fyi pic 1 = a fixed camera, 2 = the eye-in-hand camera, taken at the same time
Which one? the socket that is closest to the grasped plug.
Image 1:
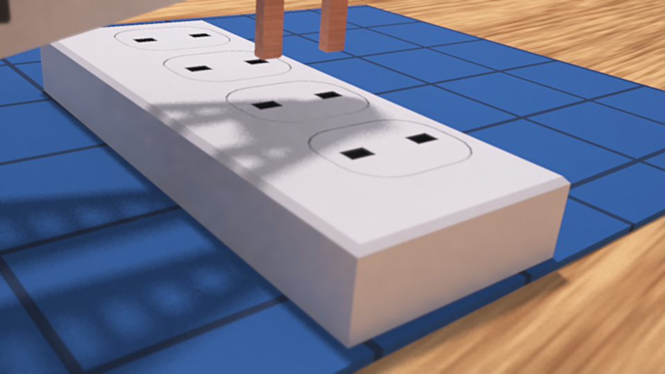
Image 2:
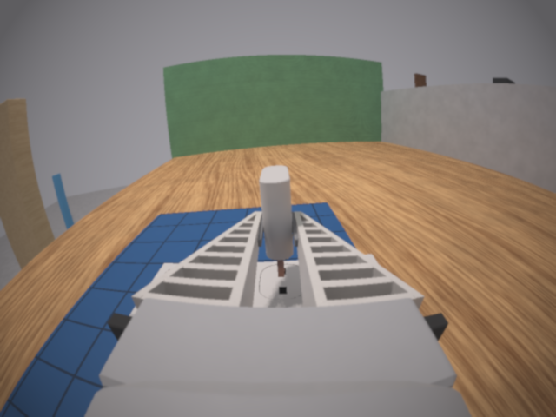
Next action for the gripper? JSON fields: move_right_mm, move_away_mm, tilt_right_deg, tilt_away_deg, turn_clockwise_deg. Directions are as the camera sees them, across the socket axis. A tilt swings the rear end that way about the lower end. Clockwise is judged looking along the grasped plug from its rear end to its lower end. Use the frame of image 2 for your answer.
{"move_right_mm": 0.2, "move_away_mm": 0.2, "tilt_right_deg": 0, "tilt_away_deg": 0, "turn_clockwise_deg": 0}

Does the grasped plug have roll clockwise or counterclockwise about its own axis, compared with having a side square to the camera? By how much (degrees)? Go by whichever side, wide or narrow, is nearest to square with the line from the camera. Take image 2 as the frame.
2° clockwise

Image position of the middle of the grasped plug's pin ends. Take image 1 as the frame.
[300, 53]

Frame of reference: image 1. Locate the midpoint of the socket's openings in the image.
[298, 99]

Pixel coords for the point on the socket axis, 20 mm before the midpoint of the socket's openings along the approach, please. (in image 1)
[302, 31]

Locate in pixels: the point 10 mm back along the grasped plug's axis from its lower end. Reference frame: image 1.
[302, 18]

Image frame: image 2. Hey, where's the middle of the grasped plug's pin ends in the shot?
[281, 264]

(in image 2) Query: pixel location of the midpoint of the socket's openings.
[282, 280]

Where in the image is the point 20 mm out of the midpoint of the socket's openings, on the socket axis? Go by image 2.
[280, 256]

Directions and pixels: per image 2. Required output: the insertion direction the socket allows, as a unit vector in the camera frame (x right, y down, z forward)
[0.06, 0.93, 0.36]

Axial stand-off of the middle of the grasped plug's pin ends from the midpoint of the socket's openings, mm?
13.5 mm

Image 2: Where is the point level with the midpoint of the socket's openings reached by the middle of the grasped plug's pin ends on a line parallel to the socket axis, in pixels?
[282, 280]

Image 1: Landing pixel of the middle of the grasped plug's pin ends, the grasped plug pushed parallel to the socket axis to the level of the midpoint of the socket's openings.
[297, 99]
